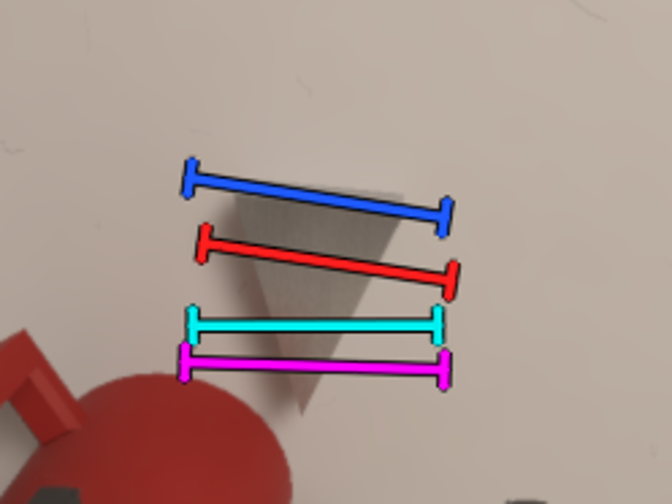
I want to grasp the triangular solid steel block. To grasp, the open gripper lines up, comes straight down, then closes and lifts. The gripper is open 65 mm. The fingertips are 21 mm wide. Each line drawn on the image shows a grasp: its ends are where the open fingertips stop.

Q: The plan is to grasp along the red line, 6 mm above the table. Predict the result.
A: It's held firmly, and lifts cleanly.
